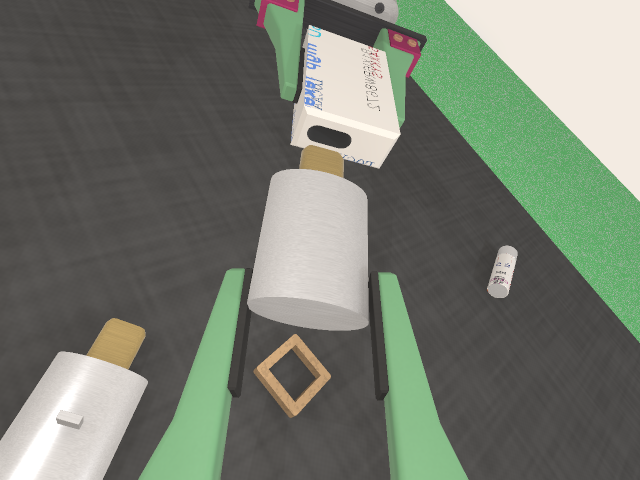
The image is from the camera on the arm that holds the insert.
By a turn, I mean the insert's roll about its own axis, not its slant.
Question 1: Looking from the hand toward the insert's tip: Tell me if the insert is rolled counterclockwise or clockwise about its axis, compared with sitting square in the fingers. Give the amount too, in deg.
clockwise, 14.7 degrees
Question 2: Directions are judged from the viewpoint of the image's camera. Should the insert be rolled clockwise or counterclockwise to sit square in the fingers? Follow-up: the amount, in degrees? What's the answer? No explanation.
counterclockwise, 14.7 degrees
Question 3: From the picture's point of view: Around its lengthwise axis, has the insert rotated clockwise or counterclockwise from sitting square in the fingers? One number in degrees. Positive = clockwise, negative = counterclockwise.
+14.7
